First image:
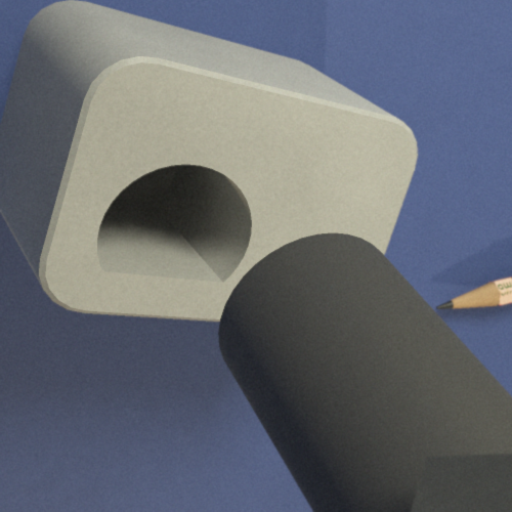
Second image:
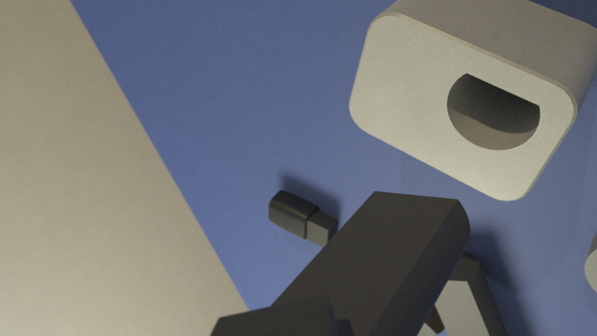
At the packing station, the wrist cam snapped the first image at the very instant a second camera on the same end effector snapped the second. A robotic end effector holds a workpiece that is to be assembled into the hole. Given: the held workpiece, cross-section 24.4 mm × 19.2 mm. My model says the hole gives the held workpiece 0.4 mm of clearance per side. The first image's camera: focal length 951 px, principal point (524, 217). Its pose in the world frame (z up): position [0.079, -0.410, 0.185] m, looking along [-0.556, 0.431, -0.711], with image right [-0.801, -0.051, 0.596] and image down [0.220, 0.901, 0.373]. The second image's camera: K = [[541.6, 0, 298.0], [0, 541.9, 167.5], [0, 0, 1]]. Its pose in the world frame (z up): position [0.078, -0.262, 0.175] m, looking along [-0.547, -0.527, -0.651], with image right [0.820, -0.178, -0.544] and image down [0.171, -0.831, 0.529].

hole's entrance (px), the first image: (178, 236)
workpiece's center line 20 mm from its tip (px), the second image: (381, 271)
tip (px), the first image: (310, 313)
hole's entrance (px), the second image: (491, 110)
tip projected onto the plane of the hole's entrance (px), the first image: (194, 195)
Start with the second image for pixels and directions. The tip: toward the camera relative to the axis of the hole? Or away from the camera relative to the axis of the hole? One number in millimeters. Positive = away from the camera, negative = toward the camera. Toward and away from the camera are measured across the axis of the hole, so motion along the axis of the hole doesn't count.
8
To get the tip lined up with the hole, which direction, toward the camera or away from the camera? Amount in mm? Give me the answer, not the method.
toward, 8 mm
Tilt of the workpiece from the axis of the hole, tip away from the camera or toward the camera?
away
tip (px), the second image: (417, 221)
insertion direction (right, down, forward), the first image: [-0.60, -0.37, 0.71]
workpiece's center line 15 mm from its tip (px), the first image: (361, 382)
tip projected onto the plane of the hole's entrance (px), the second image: (479, 130)
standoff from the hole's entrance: 44 mm
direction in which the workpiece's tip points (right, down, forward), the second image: [0.53, -0.44, 0.72]
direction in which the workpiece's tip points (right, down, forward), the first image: [-0.56, -0.48, 0.68]
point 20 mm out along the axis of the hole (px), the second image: (466, 147)
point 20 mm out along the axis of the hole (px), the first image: (223, 288)
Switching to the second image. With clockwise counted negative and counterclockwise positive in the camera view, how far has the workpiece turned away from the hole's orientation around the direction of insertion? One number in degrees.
+28°
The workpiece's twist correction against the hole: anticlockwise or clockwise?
The twist correction is clockwise.
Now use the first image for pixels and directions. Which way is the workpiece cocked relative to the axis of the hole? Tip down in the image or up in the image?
up
